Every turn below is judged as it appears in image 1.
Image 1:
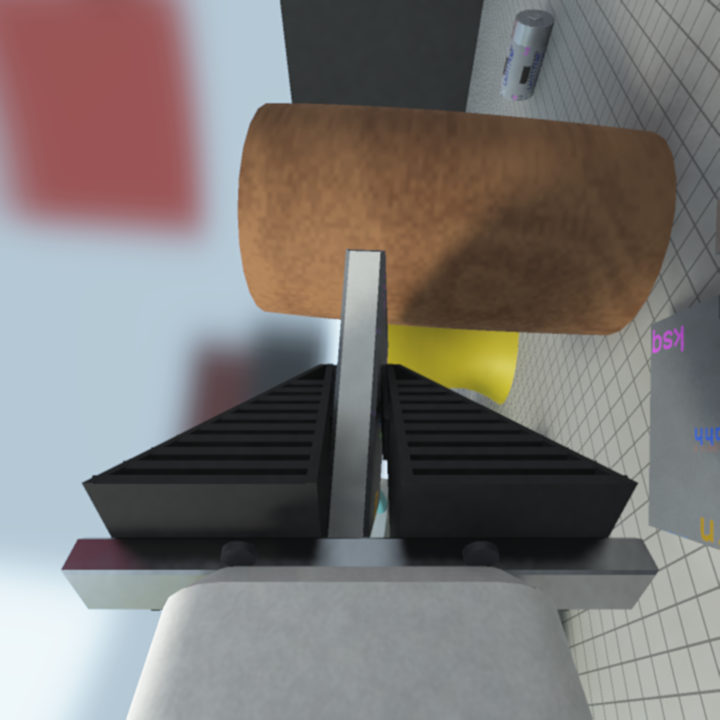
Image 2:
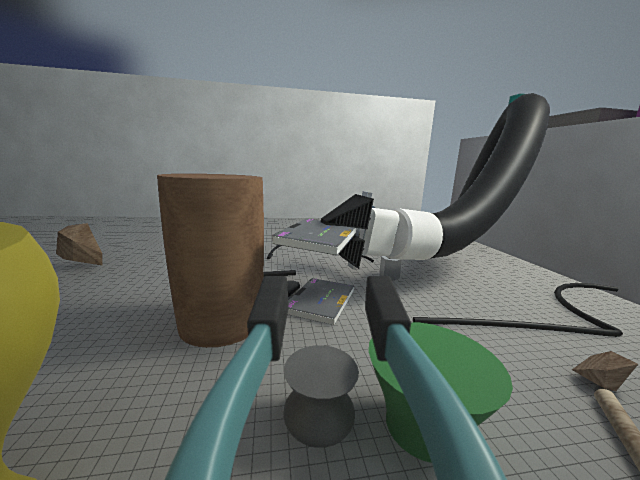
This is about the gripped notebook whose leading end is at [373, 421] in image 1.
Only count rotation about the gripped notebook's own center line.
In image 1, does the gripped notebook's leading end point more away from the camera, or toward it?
Away

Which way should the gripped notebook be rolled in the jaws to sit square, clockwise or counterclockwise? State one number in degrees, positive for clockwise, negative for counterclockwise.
-3.8
